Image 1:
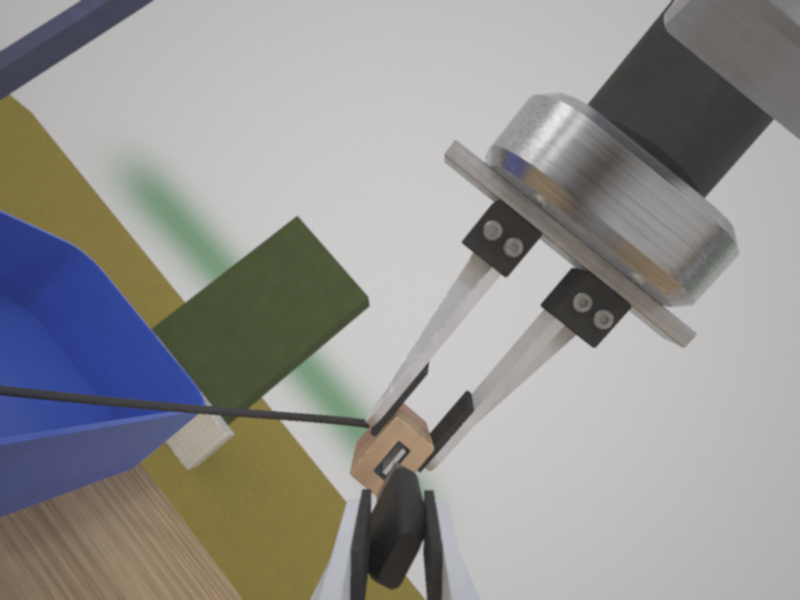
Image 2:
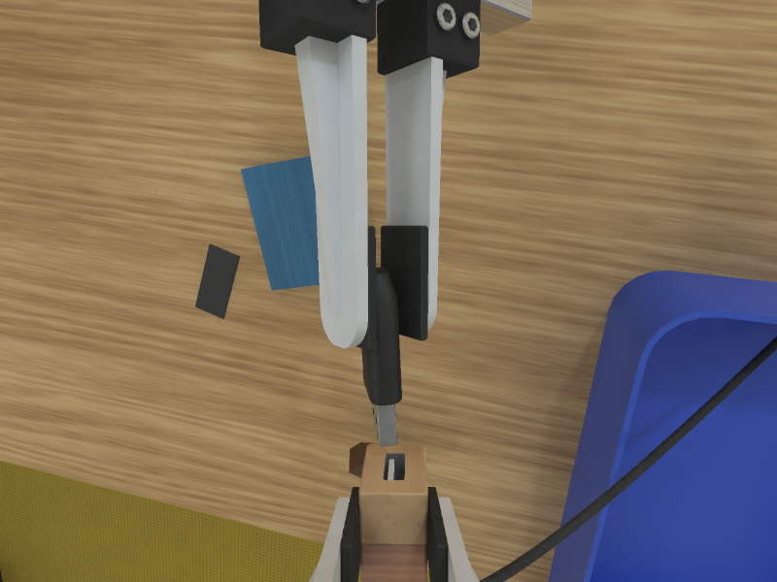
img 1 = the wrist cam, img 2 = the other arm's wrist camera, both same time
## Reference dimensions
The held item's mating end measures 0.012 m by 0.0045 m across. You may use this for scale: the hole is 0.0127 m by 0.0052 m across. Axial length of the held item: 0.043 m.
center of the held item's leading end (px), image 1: (392,482)
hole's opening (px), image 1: (392,461)
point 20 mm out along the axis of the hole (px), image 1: (392,484)
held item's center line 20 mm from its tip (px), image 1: (395,512)
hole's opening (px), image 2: (394,466)
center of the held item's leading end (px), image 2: (384,435)
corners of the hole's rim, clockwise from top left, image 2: (385,453), (405,453), (404,480), (383,480)
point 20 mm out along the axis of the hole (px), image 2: (394,391)
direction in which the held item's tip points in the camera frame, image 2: [0.05, 0.98, 0.17]
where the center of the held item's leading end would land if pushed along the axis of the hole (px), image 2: (384,459)
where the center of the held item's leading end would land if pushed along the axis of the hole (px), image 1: (391,474)
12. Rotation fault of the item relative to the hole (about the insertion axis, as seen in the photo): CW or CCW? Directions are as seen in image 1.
CCW
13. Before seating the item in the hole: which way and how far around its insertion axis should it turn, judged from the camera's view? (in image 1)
clockwise 12°
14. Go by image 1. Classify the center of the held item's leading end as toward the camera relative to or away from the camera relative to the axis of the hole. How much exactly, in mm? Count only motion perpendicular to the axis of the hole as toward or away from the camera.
away, 4.1 mm
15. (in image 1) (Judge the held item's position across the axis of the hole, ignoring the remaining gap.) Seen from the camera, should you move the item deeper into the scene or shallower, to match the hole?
Shallower
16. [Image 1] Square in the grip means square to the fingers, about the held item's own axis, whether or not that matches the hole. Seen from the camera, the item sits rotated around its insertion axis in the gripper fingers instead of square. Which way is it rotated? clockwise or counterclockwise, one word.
clockwise
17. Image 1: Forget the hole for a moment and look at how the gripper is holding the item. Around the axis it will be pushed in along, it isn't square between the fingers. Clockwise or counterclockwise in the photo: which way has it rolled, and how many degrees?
clockwise, 27 degrees
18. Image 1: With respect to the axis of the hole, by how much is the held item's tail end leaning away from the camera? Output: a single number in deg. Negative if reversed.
1
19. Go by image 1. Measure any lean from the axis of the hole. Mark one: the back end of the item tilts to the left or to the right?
right
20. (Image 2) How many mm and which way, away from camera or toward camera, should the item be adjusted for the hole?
3.3 mm toward the camera.
